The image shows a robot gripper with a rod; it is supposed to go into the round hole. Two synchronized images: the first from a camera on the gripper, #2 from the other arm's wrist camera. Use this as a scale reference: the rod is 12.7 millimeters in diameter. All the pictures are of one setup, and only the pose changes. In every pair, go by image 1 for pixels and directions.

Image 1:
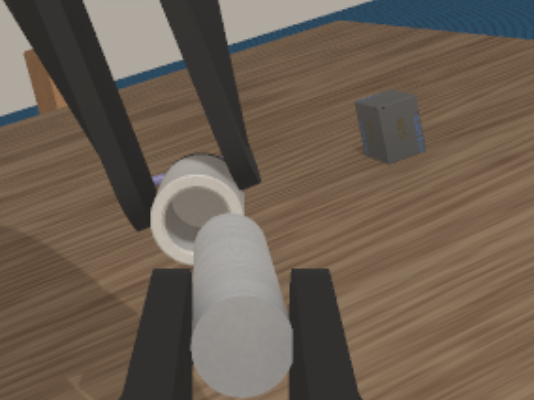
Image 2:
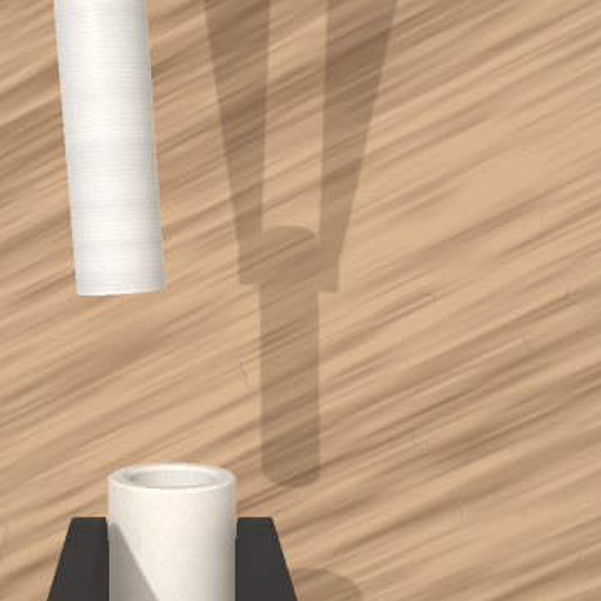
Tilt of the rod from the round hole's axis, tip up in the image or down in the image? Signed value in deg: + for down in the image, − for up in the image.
+3

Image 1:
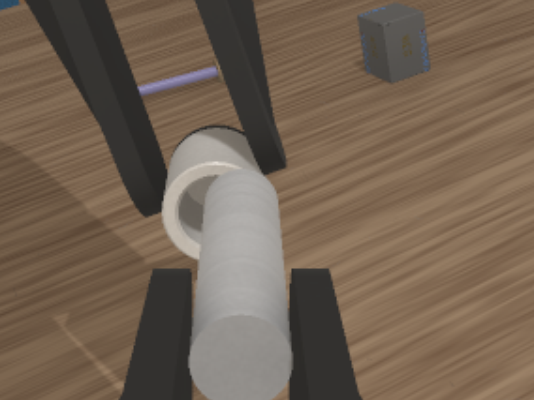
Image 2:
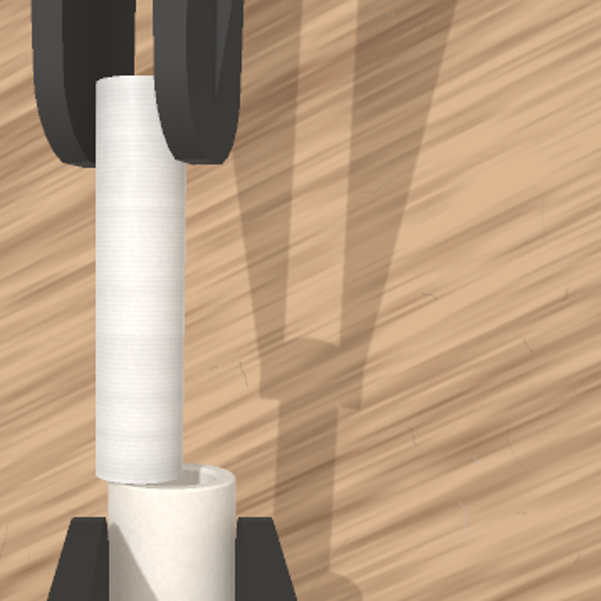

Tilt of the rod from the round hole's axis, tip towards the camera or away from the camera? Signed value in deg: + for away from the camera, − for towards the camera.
0

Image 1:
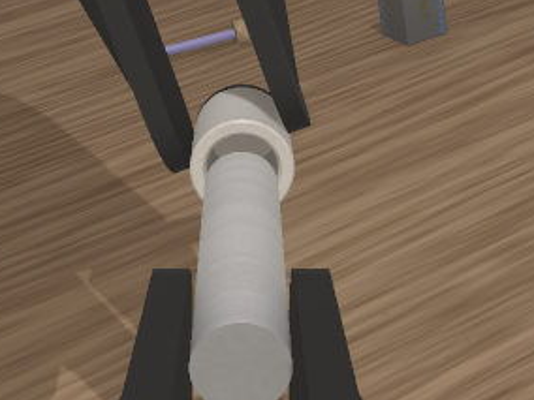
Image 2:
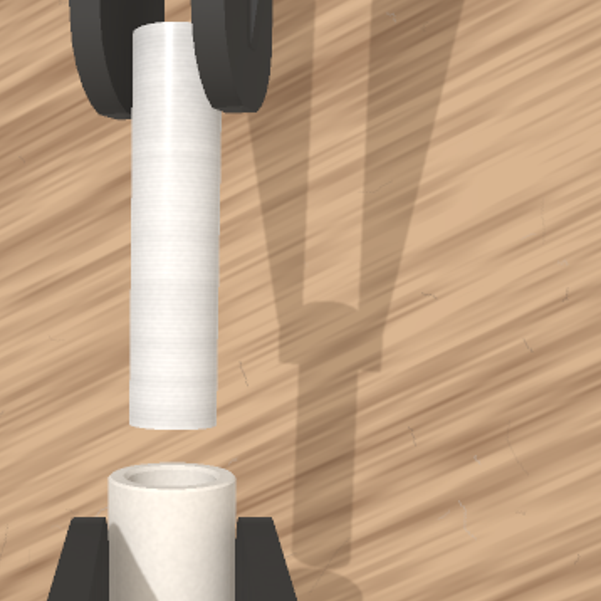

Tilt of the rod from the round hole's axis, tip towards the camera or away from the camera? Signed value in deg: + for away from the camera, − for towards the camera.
-2

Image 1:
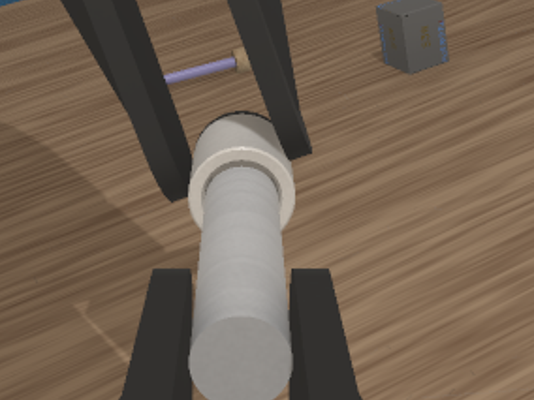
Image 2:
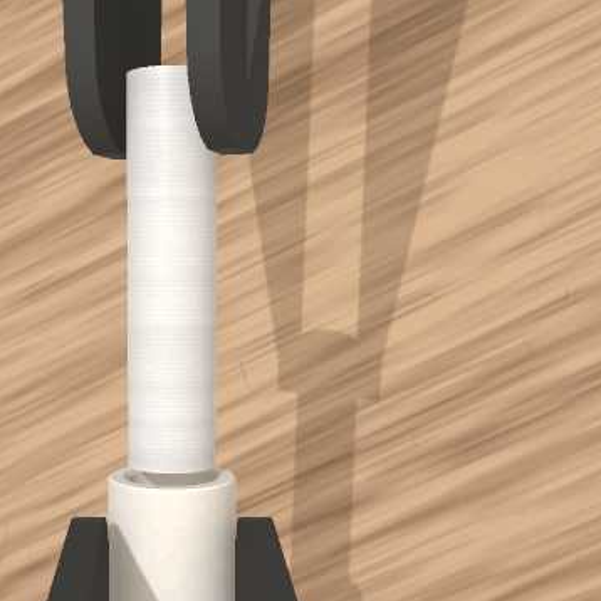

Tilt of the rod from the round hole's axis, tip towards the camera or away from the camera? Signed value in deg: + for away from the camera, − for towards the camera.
0

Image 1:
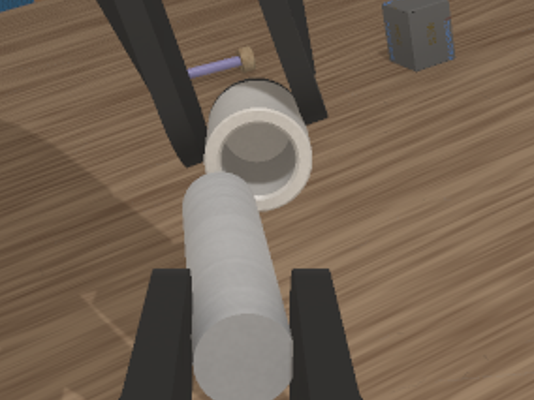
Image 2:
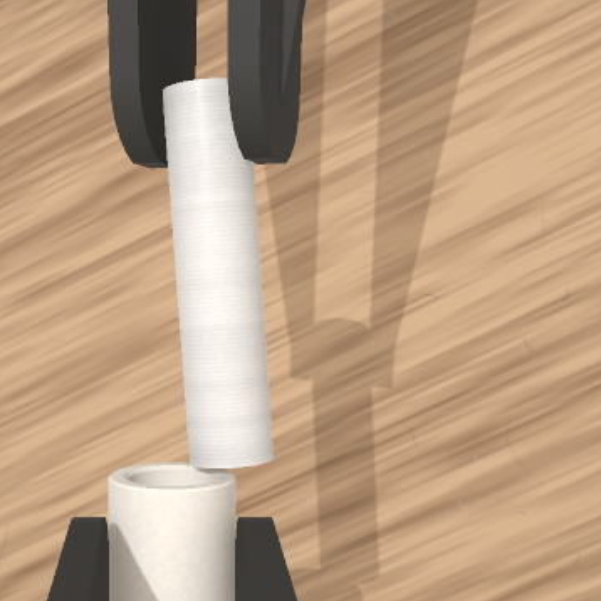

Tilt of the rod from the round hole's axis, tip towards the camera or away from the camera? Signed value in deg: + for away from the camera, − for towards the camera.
0

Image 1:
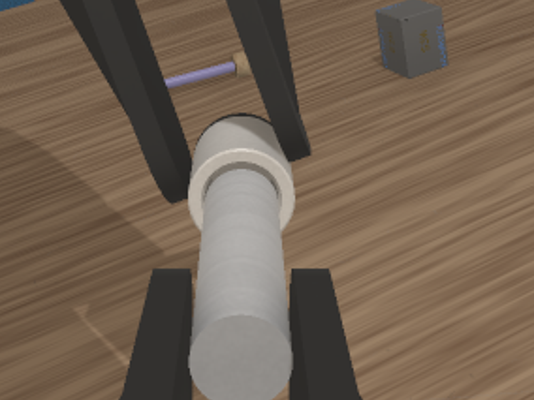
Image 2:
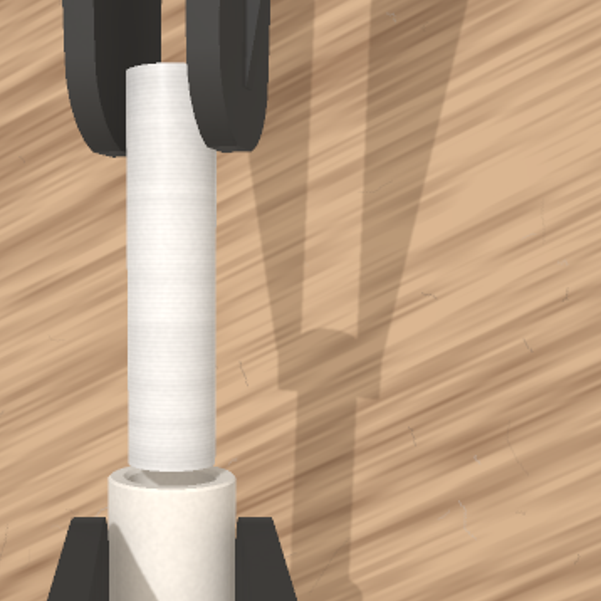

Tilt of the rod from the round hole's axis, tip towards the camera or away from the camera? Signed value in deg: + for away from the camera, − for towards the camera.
0
